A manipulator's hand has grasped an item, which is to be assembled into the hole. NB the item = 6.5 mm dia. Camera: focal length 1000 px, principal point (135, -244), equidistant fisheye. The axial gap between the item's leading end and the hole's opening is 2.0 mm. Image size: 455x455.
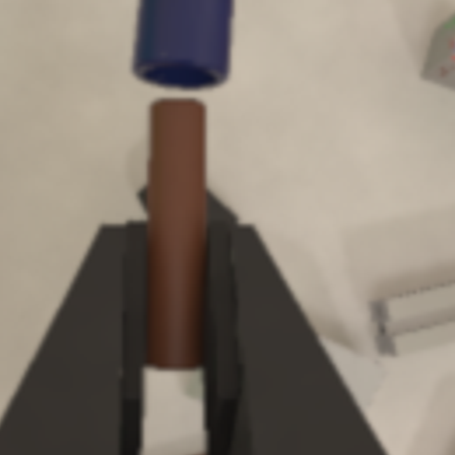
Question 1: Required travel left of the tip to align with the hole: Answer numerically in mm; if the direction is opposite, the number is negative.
0.0
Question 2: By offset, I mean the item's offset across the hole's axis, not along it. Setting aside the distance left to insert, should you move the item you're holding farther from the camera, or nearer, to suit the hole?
Nearer
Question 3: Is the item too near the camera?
No
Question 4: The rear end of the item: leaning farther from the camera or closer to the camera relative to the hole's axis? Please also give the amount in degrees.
2° farther
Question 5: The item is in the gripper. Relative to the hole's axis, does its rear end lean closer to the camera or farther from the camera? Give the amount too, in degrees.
2° farther
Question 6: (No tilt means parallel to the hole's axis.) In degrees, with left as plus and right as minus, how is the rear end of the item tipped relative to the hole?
-4°
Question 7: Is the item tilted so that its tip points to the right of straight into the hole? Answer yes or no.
no
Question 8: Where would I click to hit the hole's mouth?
(180, 77)
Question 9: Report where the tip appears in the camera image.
(177, 102)
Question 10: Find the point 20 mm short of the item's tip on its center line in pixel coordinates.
(175, 275)
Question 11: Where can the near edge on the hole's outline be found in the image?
(181, 66)
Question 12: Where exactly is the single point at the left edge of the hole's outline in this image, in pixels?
(142, 74)
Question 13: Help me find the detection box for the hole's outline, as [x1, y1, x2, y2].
[142, 66, 217, 88]
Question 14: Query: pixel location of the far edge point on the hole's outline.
(179, 87)
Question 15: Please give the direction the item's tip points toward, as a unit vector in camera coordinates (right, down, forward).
[0.02, -0.84, 0.54]
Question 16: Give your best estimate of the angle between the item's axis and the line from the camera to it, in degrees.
77
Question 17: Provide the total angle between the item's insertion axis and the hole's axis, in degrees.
5
